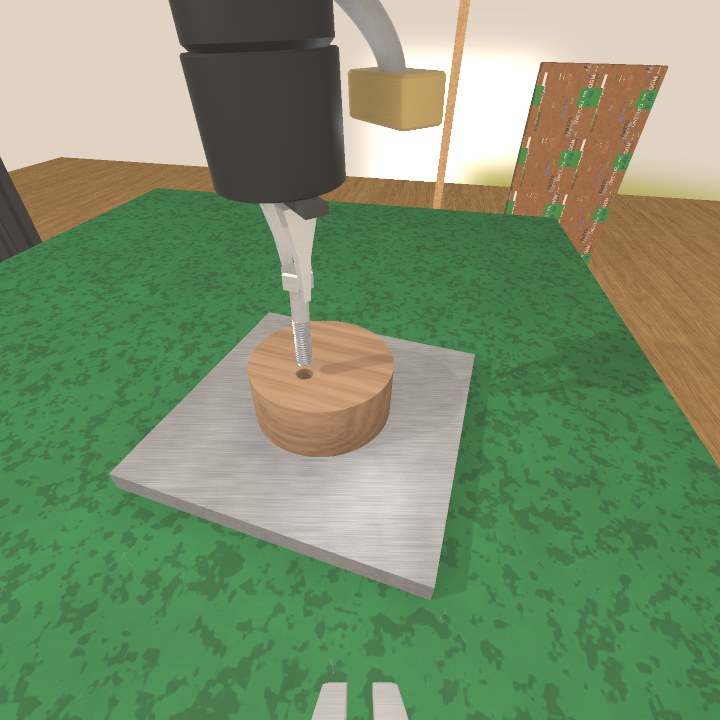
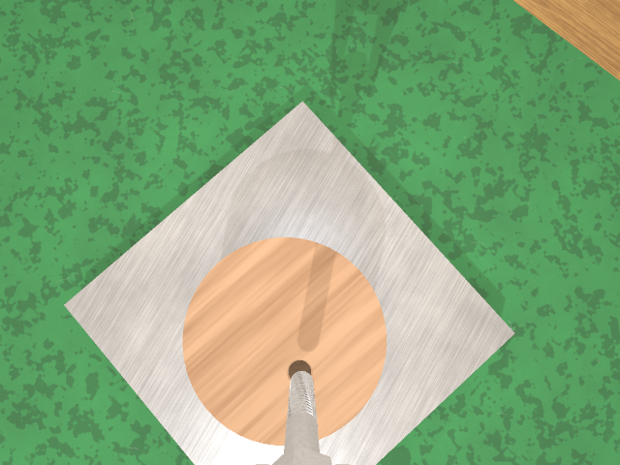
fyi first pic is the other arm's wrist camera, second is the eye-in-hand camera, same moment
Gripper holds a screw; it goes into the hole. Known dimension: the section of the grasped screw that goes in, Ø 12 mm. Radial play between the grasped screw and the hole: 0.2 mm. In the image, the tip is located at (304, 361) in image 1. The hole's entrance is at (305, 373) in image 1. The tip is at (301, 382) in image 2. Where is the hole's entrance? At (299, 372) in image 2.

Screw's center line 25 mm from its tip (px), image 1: (302, 333)
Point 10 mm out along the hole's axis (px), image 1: (304, 362)
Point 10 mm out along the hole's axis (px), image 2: (299, 380)
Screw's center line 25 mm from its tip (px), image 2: (301, 410)
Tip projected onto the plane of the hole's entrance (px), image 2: (301, 372)
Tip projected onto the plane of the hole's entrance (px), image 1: (305, 374)
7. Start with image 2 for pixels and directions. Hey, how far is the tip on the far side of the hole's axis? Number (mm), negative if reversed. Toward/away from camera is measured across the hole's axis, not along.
0.0
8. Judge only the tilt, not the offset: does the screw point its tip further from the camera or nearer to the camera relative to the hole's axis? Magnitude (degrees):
0 degrees
